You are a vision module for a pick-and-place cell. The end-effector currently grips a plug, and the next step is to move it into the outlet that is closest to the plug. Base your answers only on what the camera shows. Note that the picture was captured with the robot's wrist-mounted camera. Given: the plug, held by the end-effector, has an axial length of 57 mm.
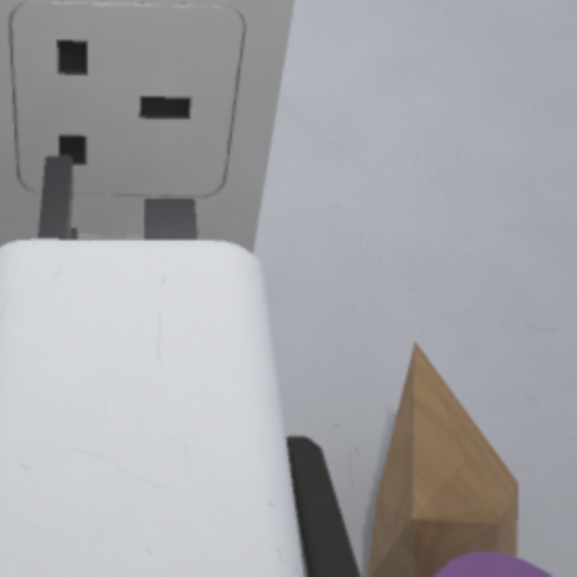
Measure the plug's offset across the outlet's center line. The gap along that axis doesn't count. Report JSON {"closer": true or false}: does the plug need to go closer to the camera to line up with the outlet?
{"closer": true}
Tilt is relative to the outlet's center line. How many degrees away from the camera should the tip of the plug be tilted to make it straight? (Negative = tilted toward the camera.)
13°
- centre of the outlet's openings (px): x=124, y=107
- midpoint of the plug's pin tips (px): x=122, y=202
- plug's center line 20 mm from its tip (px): x=121, y=334
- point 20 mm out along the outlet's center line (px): x=123, y=191
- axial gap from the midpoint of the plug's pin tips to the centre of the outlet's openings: 20.4 mm
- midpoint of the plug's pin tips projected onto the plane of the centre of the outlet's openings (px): x=123, y=115
